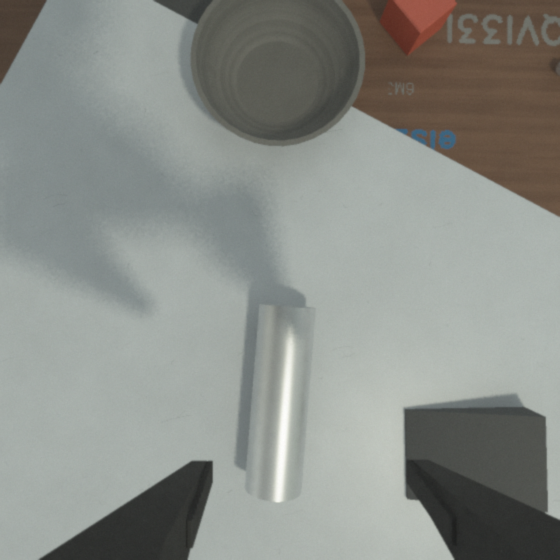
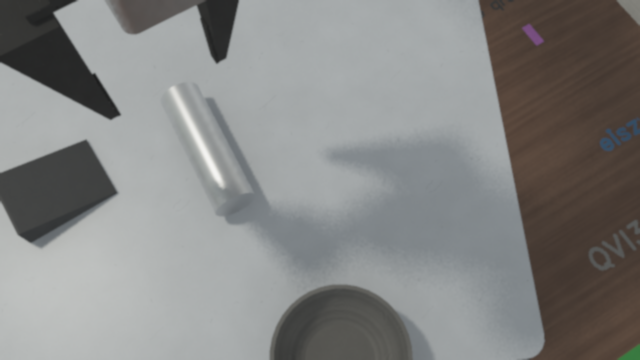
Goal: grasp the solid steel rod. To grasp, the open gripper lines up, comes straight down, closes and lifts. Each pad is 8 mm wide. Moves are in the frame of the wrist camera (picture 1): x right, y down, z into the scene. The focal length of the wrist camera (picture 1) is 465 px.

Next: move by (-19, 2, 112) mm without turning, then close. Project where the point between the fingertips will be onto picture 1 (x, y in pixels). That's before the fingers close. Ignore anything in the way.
(266, 395)

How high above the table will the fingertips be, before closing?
13 mm

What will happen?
It's held firmly, and lifts cleanly.

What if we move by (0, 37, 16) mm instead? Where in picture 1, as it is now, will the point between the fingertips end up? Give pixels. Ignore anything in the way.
(306, 550)

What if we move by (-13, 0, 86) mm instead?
(275, 404)

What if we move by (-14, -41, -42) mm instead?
(264, 380)

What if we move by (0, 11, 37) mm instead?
(303, 459)
